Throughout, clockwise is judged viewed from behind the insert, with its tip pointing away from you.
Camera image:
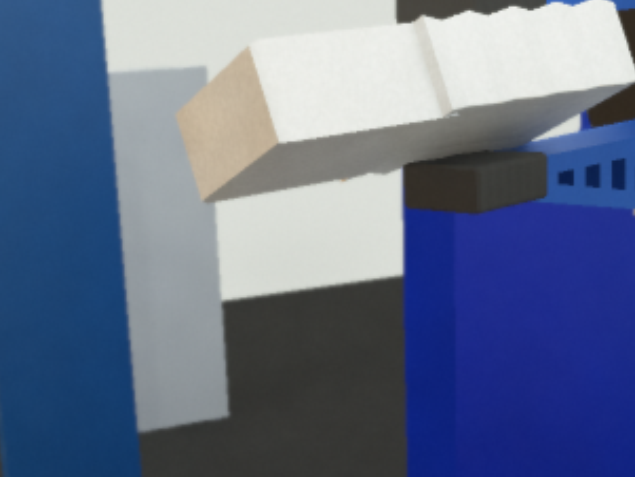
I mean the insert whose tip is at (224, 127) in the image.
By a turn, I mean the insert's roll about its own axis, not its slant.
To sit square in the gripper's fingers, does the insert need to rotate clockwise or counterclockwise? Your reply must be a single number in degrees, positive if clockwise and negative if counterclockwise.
-23
